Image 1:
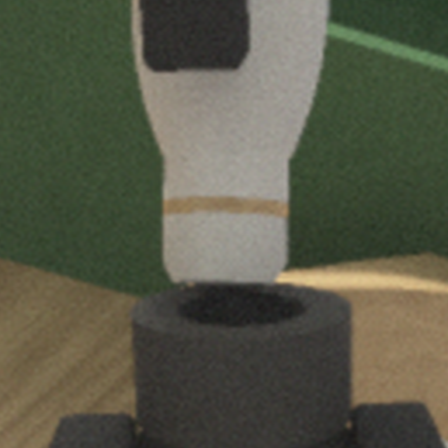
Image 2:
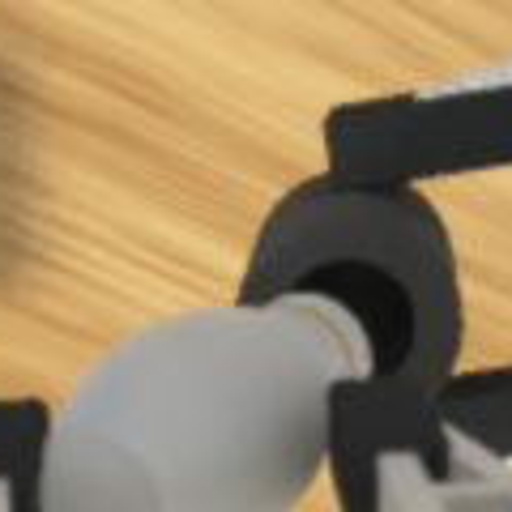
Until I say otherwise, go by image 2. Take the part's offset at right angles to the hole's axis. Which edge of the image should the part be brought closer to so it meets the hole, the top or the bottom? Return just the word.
top
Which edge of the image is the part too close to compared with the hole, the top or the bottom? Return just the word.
bottom
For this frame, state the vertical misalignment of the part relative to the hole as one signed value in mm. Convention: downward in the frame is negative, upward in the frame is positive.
-2.0 mm
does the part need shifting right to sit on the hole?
yes
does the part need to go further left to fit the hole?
no
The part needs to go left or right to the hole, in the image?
Right
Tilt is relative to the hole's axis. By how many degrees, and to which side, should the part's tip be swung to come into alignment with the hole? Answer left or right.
17 degrees, left
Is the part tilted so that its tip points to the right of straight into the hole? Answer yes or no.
yes
